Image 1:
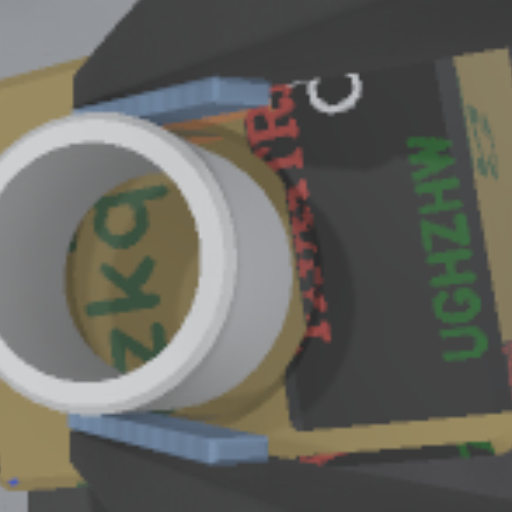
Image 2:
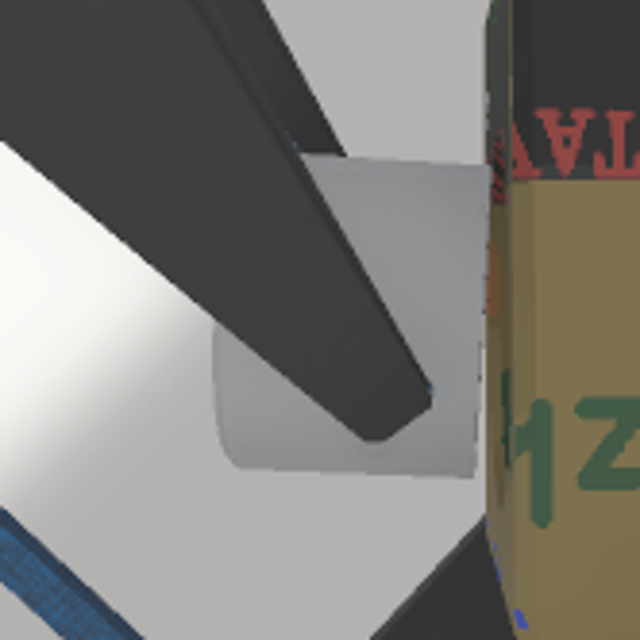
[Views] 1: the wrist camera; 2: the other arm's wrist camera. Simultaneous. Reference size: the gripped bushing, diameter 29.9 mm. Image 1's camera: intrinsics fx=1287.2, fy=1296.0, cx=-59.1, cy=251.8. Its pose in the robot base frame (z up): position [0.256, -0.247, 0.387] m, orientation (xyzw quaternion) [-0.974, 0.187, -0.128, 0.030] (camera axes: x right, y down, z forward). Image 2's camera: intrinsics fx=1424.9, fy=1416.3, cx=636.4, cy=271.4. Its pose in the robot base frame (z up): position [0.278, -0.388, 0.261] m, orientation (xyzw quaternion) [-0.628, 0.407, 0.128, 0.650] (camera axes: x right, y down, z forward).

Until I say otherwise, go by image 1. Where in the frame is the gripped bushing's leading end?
(159, 276)
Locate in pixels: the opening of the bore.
(163, 276)
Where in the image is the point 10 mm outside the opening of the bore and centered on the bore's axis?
(128, 276)
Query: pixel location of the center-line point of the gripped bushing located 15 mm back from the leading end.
(111, 266)
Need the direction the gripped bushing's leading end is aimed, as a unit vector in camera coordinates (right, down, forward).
[0.48, 0.08, 0.87]
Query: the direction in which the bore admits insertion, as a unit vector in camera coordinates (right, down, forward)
[0.53, 0.01, 0.85]
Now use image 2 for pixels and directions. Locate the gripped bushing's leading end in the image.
(483, 321)
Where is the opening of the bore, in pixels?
(498, 322)
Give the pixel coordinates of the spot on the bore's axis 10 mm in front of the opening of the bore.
(392, 323)
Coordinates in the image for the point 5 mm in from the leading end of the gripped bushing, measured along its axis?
(430, 318)
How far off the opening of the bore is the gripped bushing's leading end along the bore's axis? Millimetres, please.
1.4 mm
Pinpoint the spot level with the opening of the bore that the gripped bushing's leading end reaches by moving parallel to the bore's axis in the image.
(498, 321)
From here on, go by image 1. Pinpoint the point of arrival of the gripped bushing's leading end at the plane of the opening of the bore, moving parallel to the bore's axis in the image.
(164, 276)
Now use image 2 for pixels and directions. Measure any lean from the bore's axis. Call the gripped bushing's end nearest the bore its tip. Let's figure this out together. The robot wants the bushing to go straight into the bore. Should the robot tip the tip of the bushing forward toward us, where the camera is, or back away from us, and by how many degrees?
Back away from us, 3 degrees.
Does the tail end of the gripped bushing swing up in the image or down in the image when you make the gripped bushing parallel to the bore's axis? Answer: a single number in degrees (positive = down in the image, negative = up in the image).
4
